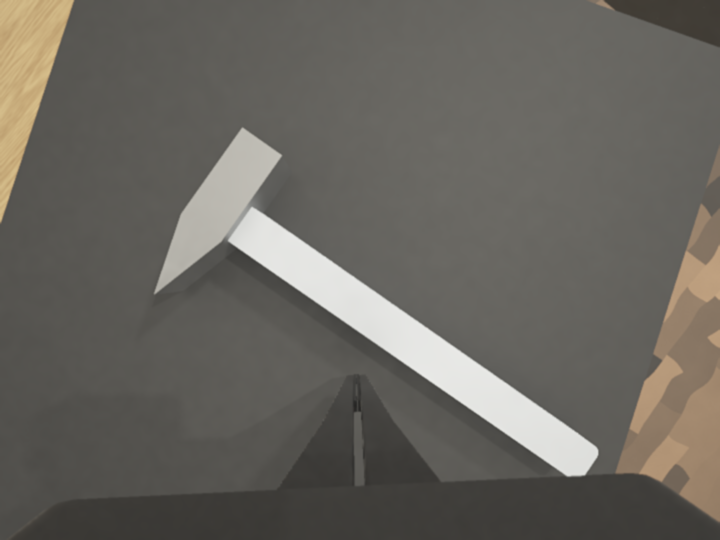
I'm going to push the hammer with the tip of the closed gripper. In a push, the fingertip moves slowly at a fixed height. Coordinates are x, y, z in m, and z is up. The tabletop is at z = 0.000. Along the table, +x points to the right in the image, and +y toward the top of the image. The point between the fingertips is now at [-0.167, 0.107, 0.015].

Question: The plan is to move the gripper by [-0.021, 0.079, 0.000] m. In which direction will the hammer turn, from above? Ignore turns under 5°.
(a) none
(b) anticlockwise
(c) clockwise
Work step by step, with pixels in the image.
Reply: The push goes from [356, 379] to [321, 245].
In the image, it goes mostly up.
The center of mass is at [255, 227].
The push's line passes right of the center of mass.
Pushing up, right of the center of mass, turns it counterclockwise.
Answer: b
